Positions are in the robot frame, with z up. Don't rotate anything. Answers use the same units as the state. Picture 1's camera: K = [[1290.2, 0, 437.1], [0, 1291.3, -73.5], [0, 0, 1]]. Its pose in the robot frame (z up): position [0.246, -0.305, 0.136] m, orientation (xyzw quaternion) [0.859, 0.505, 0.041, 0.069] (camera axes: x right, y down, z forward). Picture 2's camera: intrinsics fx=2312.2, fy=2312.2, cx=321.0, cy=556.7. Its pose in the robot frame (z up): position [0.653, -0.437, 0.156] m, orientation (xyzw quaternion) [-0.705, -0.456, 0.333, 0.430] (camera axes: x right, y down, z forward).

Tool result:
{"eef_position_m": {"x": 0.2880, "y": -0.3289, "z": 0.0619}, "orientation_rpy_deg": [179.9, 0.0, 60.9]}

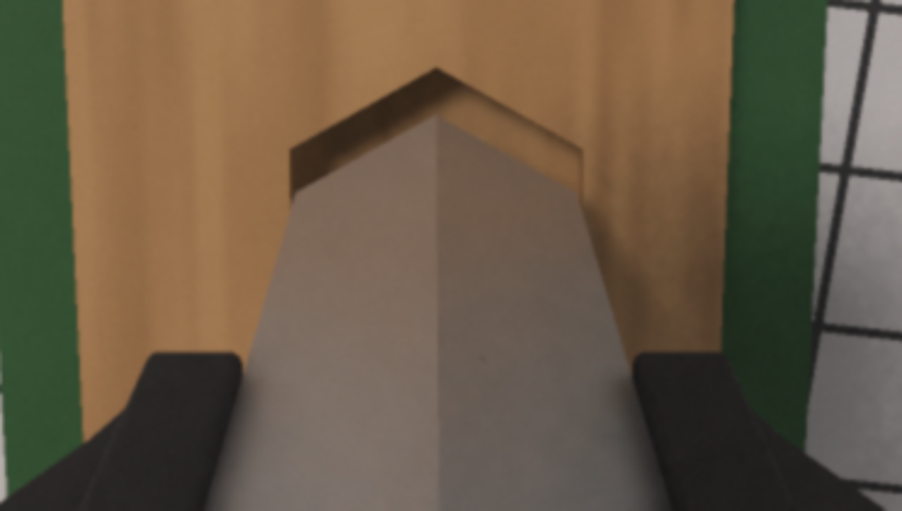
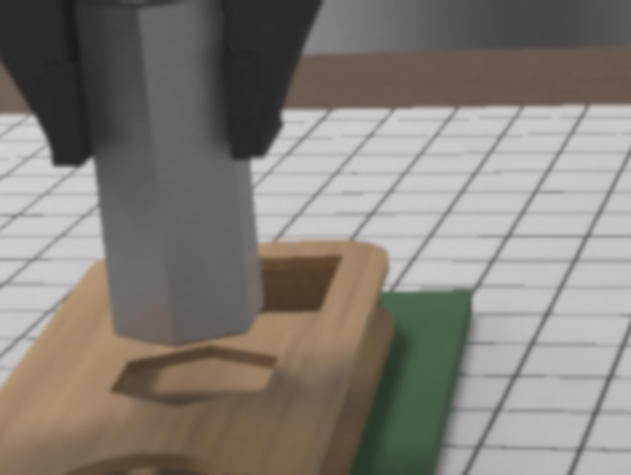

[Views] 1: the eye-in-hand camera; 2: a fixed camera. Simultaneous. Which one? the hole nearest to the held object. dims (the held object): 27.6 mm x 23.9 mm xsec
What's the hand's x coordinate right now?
0.2880 m
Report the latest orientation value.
[179.9, 0.0, 60.9]
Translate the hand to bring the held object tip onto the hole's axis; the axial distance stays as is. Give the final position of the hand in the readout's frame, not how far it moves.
{"x": 0.2886, "y": -0.3292, "z": 0.0619}
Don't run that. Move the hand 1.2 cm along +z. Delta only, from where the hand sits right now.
{"x": 0.0000, "y": 0.0000, "z": 0.0120}
